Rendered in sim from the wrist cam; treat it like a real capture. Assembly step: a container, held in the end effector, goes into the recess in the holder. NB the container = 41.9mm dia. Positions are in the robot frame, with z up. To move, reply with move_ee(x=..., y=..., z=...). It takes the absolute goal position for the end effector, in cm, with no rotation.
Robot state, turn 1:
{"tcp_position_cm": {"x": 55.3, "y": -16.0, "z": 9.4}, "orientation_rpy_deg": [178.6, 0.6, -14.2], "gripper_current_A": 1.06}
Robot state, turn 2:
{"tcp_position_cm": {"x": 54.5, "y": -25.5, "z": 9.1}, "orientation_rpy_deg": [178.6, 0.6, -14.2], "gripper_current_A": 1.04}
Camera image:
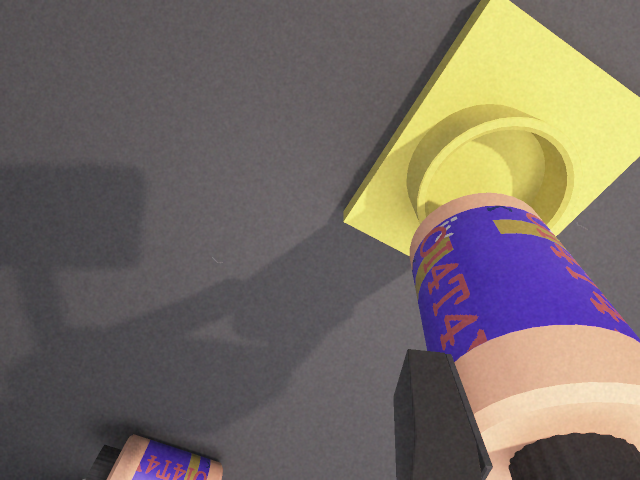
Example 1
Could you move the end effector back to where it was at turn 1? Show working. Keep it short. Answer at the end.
Now at {"x": 54.5, "y": -25.5, "z": 9.1}
Move by {"x": 0.8, "y": 9.5, "z": 0.3}
x: 54.5 + 0.8 = 55.3
y: -25.5 + 9.5 = -16.0
z: 9.1 + 0.3 = 9.4
Final answer: move_ee(x=55.3, y=-16.0, z=9.4)
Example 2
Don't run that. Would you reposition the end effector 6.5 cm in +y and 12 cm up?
move_ee(x=54.5, y=-19.0, z=21.1)
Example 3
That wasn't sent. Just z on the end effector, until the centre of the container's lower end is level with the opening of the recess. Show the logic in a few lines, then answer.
Now at {"x": 54.5, "y": -25.5, "z": 9.1}
Move by {"x": 0.0, "y": 0.0, "z": -0.5}
x: 54.5 + 0.0 = 54.5
y: -25.5 + 0.0 = -25.5
z: 9.1 - 0.5 = 8.6
Final answer: move_ee(x=54.5, y=-25.5, z=8.6)
